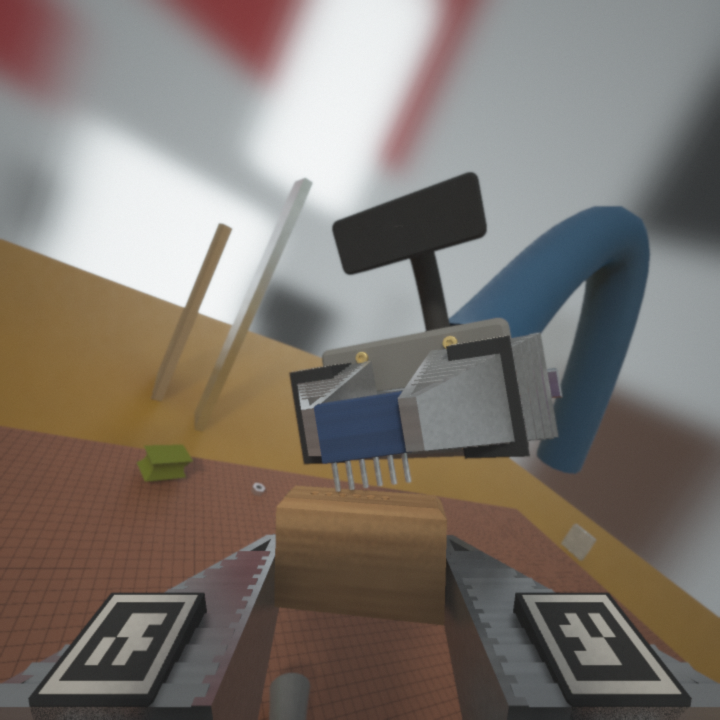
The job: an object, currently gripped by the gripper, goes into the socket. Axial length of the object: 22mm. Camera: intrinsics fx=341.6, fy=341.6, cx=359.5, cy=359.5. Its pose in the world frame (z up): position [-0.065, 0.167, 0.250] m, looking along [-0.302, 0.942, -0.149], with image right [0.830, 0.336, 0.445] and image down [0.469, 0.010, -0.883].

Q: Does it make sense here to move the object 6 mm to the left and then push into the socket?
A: No. Tilt the object's back end 11° to the right, pivoting on its leading end. Then make that move, and push it straight in.
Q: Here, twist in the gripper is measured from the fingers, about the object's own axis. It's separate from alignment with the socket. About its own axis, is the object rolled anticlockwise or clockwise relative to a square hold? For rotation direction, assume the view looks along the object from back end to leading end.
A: anticlockwise
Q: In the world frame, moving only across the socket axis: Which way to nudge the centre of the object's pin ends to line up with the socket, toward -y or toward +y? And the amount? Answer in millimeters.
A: 1 mm -y
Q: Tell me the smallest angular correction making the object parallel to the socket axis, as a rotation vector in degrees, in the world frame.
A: [-3, 10, -1]
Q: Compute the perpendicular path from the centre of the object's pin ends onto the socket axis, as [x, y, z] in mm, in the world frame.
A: [-4.9, -1.5, -2.4]
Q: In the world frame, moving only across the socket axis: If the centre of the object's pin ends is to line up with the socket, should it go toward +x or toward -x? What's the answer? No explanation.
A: -x
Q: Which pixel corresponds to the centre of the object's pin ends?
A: (372, 486)
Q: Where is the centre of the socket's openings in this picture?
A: (349, 495)
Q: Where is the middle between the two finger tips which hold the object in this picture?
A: (358, 428)
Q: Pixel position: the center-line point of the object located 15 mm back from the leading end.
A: (363, 425)
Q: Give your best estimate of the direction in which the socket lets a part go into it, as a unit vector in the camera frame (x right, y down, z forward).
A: [-0.03, 1.00, 0.00]
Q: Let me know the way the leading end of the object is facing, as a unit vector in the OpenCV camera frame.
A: [0.16, 0.99, -0.01]
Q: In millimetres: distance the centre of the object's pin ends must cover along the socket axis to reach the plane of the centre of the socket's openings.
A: 3 mm
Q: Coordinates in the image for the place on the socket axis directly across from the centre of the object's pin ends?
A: (350, 484)
